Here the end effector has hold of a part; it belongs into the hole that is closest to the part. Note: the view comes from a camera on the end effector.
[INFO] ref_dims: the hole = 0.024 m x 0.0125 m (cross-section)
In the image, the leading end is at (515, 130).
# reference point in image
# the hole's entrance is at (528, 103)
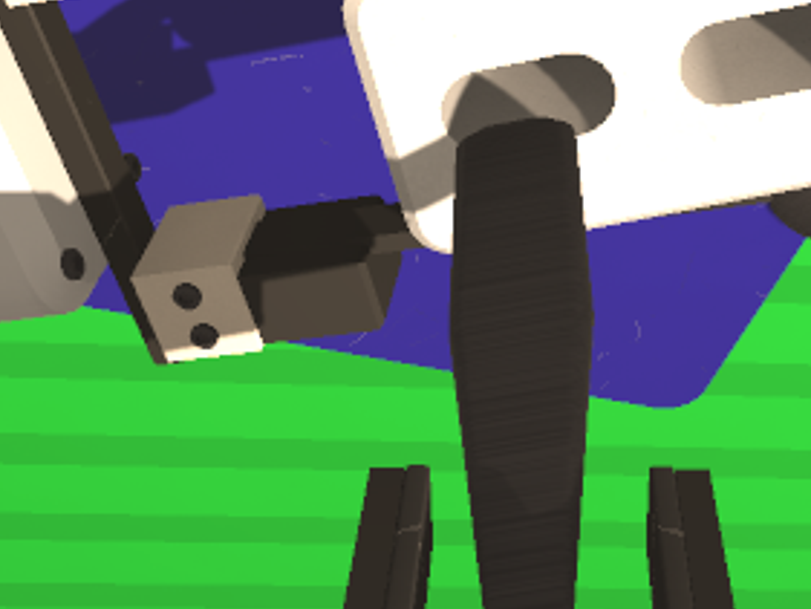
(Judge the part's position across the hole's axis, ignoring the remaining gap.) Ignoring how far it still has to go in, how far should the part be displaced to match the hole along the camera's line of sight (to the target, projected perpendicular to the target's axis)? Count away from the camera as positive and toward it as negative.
-4 mm
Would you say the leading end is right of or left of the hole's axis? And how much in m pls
Left, 0.002 m
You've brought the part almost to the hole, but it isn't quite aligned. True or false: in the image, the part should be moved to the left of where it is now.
False
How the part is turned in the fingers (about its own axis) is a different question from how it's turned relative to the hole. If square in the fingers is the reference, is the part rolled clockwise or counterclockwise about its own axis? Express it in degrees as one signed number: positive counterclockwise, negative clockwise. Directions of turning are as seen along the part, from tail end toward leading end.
11
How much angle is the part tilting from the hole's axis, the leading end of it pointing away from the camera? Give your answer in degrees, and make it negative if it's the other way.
0
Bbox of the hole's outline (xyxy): [441, 53, 615, 152]
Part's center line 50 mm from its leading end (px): (521, 348)
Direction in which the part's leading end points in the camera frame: [-0.03, -0.57, 0.82]
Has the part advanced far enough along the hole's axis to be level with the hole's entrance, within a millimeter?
Yes
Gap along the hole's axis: 0.000 m
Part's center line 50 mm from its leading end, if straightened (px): (521, 348)
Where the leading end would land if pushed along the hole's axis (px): (515, 130)
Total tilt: 0°
